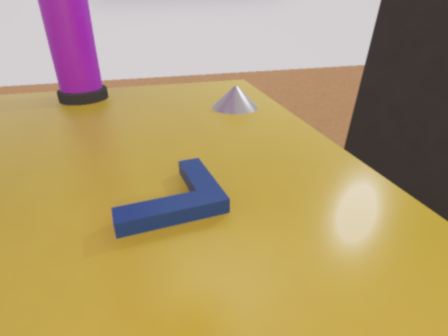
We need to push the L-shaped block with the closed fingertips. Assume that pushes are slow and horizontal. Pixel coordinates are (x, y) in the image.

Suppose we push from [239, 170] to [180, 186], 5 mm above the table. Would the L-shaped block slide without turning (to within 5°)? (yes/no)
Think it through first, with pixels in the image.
In the image, it goes mostly left.
The center of mass is at [183, 196].
The push's line passes above the center of mass.
Pushing left, above the center of mass, turns it counterclockwise.
Answer: no
